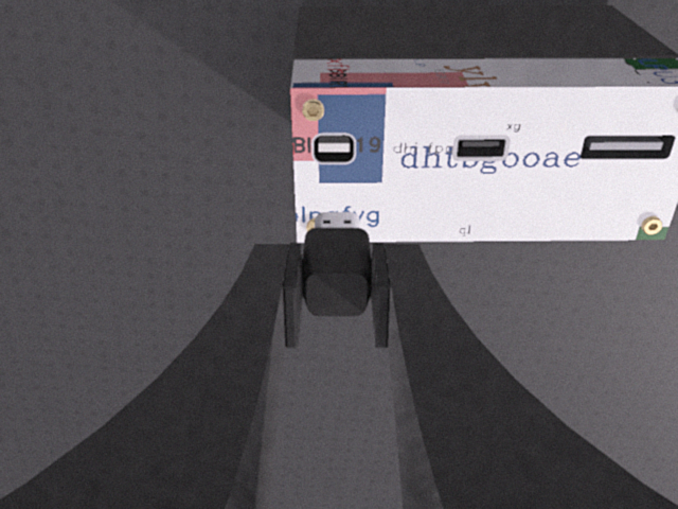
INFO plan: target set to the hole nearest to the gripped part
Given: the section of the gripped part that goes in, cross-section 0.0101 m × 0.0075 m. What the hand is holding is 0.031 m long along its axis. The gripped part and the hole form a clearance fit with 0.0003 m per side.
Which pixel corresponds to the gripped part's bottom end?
(337, 226)
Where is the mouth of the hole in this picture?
(333, 148)
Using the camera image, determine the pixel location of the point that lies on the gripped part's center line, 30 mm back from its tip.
(336, 293)
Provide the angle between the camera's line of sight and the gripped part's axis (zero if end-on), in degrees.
24 degrees
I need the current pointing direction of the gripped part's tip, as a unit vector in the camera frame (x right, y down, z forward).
[0.00, -0.45, 0.89]
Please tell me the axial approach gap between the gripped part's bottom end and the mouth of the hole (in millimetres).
33.2 mm
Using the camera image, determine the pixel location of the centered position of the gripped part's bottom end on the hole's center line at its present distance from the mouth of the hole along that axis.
(335, 214)
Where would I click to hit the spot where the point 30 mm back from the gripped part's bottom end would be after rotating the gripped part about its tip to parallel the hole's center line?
(338, 312)
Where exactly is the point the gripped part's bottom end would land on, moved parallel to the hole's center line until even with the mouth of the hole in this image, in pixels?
(335, 160)
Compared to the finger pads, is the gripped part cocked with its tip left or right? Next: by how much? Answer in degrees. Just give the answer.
0 degrees
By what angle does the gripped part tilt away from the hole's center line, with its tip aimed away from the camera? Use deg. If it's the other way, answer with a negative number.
8
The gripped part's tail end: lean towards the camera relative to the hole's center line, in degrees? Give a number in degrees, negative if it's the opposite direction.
8
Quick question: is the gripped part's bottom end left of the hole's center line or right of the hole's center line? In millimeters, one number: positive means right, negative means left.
0.4
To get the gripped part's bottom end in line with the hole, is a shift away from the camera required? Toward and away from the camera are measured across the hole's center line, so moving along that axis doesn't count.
no
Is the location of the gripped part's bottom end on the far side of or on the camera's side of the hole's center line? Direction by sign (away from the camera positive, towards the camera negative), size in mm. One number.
3.3
